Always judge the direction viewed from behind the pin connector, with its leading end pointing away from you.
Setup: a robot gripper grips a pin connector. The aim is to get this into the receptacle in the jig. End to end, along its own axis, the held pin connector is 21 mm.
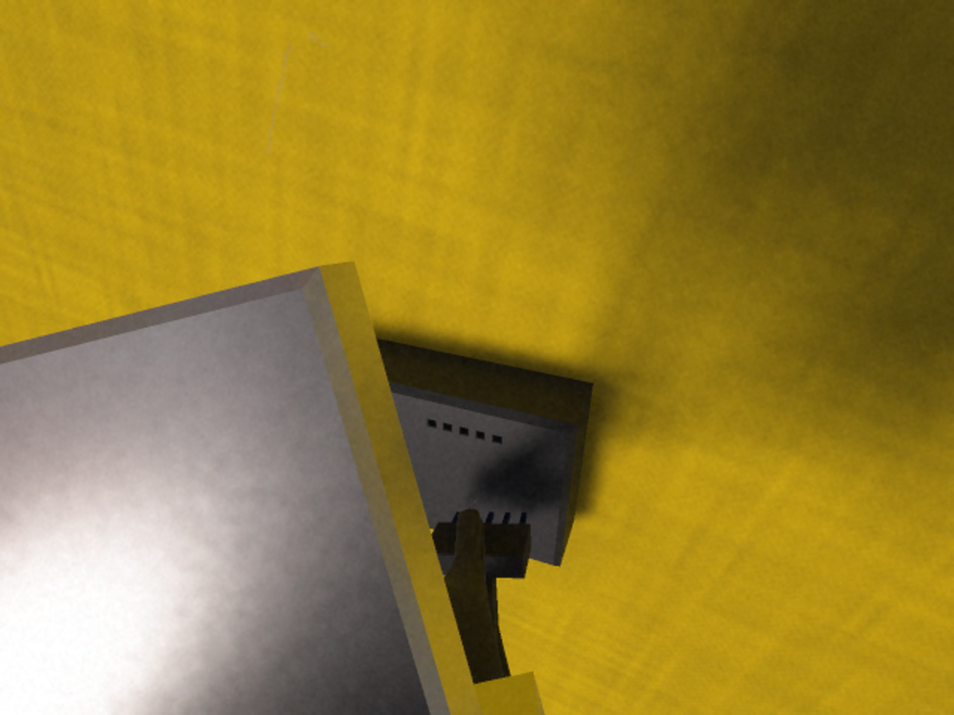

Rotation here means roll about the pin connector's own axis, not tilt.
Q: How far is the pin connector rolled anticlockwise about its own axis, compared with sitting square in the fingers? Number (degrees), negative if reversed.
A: -10
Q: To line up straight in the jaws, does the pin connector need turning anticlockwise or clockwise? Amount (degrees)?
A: anticlockwise, 10°
